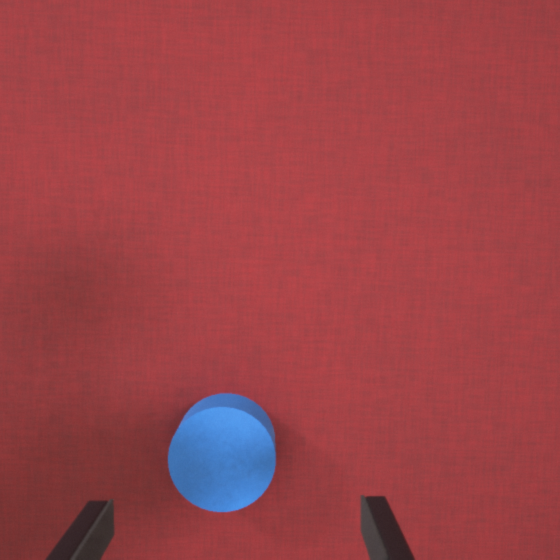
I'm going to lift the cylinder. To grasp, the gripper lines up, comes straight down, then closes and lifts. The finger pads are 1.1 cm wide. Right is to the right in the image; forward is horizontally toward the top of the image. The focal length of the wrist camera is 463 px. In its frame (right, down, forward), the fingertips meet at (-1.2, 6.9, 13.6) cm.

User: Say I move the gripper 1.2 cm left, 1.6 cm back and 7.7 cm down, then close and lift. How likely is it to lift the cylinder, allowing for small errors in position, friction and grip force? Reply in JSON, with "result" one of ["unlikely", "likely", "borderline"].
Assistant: {"result": "likely"}

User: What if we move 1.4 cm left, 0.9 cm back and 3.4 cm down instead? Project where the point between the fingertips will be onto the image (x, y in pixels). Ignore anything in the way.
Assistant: (207, 487)

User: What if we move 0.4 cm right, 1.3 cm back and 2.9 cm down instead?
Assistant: (254, 504)

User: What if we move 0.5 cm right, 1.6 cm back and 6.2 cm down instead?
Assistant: (259, 469)

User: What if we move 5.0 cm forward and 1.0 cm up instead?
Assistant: (234, 353)

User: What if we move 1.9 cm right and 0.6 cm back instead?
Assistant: (303, 534)

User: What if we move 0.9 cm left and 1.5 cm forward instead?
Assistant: (206, 464)
